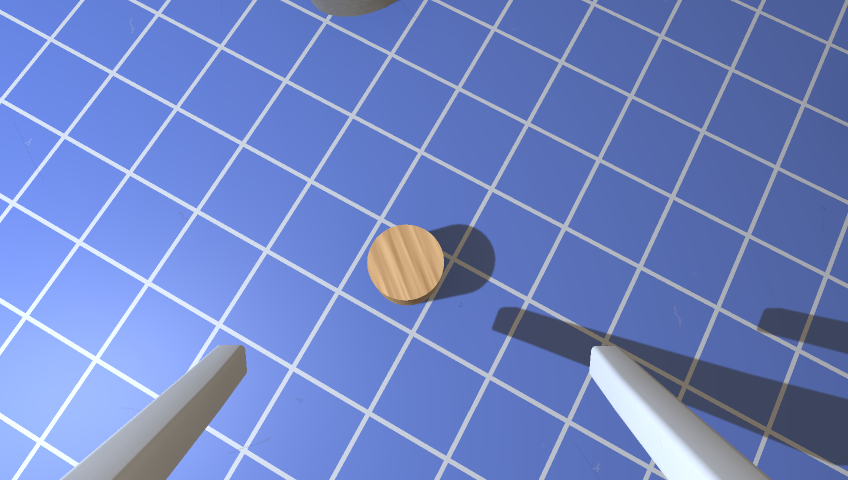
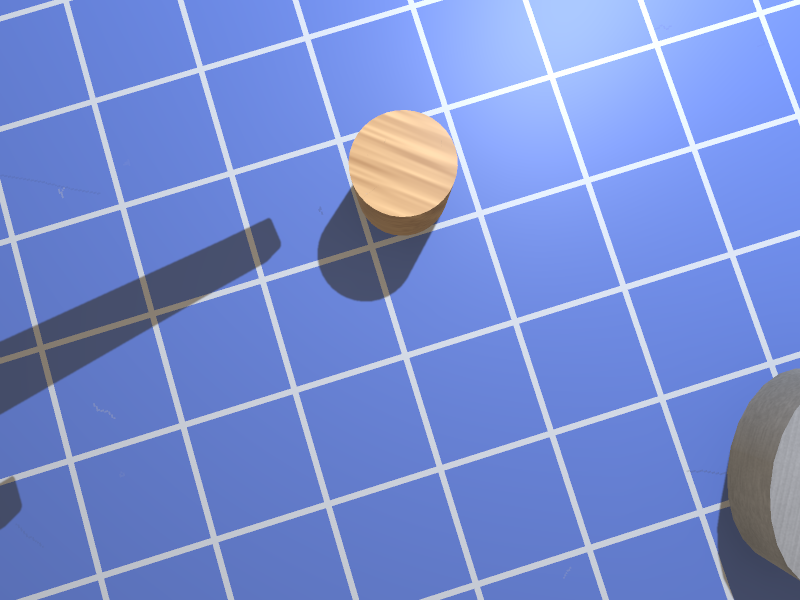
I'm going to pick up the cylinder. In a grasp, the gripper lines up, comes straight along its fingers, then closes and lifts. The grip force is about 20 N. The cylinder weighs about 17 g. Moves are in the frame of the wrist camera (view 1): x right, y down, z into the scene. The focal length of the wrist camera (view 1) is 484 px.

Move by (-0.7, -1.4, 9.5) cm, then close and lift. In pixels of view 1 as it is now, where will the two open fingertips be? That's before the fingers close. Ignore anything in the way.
(302, 282) and (508, 283)

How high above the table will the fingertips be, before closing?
1.1 cm

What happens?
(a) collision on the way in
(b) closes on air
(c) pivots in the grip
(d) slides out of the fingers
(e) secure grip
e
